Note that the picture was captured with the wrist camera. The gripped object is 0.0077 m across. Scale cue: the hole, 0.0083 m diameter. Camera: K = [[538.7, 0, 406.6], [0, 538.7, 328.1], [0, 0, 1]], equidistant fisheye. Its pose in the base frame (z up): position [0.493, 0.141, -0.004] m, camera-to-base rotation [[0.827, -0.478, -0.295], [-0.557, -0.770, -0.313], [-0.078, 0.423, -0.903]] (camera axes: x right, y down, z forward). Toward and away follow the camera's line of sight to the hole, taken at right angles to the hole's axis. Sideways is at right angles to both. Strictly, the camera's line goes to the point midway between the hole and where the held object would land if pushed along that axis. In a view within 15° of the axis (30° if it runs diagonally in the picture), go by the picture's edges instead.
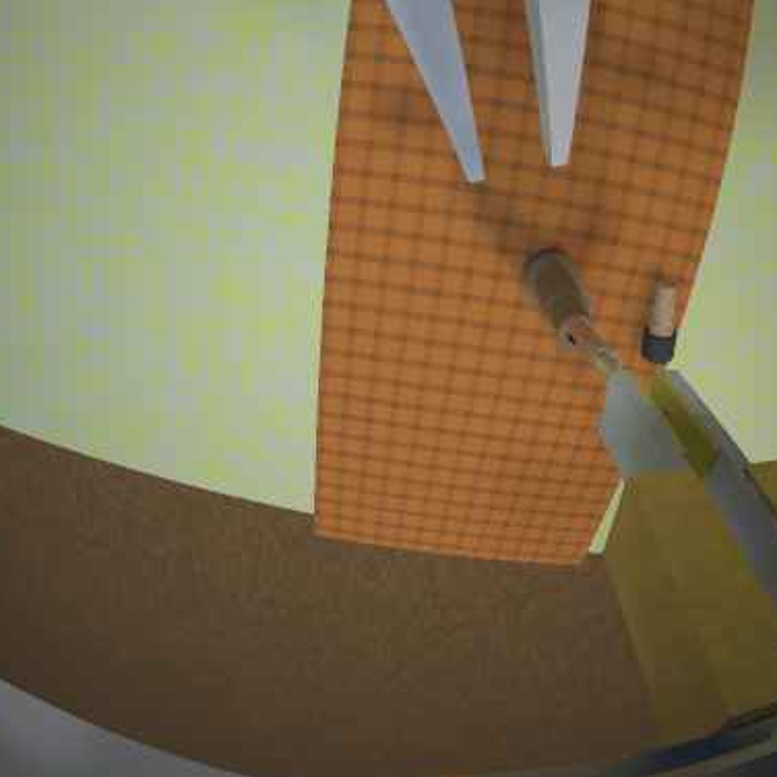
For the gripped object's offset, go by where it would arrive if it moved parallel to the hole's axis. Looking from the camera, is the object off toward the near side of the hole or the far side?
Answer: Near side
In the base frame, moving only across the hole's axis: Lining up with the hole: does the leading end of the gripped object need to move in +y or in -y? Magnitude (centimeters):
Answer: 0.99 cm -y
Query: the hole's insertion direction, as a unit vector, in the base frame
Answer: [0.00, 0.00, -1.00]
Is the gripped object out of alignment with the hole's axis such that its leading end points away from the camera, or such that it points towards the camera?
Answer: away
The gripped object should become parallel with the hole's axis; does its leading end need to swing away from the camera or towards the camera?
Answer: towards
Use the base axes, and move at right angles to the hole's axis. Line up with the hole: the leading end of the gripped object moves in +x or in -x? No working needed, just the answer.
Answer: -x
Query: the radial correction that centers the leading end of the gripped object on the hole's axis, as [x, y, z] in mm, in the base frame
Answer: [-1.5, -9.9, 0.0]
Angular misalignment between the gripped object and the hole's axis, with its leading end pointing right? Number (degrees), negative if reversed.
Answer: -5.4
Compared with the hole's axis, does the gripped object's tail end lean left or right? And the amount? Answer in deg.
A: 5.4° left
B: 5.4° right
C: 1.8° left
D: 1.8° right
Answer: B
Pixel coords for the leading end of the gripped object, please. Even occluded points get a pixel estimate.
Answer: (575, 325)
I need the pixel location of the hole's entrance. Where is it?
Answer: (577, 334)
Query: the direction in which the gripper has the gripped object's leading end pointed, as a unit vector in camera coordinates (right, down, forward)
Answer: [0.07, -0.26, 0.96]
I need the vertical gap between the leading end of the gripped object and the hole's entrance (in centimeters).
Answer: 1.11
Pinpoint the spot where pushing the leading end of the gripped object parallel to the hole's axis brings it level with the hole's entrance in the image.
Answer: (570, 314)
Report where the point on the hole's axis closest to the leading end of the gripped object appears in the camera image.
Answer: (583, 346)
